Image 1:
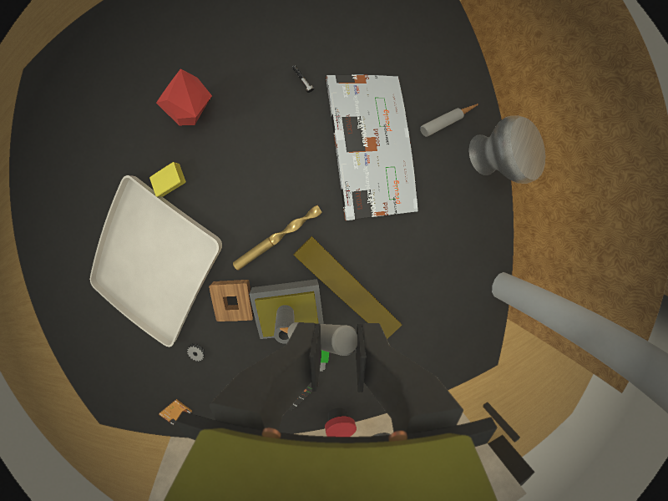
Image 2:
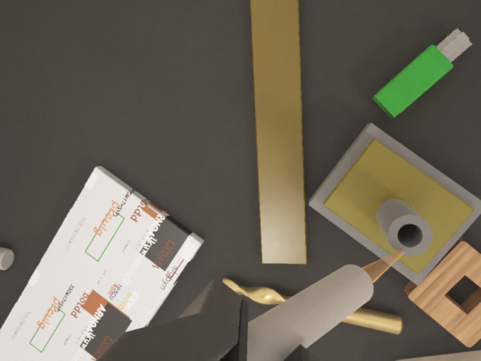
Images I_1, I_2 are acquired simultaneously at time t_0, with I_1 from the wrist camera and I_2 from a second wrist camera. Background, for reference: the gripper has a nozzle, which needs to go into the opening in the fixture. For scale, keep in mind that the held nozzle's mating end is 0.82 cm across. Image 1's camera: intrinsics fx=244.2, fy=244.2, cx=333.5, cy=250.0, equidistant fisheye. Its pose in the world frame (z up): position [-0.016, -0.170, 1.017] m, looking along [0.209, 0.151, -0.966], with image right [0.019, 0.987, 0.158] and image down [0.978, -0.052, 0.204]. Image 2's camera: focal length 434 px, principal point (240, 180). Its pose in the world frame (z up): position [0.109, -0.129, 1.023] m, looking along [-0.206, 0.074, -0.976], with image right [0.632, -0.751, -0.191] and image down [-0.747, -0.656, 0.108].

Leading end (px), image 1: (280, 328)
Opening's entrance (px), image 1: (284, 335)
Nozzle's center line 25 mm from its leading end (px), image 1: (289, 330)
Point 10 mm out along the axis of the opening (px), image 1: (284, 341)
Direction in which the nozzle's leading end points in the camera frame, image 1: [-0.47, 0.24, 0.85]
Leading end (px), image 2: (402, 251)
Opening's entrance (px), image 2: (409, 235)
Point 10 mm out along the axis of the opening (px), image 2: (414, 241)
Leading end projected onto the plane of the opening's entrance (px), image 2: (402, 251)
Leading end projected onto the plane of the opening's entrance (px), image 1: (280, 328)
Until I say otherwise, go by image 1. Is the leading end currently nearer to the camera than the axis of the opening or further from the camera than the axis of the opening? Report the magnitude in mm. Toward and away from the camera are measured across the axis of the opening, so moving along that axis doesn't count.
6.7 mm nearer
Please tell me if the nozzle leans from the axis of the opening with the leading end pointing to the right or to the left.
Left
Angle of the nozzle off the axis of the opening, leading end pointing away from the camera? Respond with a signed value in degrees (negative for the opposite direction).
+28
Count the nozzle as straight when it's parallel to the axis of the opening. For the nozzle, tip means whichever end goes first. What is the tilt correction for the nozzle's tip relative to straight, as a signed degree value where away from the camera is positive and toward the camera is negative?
-28°
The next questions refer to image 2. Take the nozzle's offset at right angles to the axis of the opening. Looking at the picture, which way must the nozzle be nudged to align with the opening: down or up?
Up
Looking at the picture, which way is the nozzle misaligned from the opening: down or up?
Down
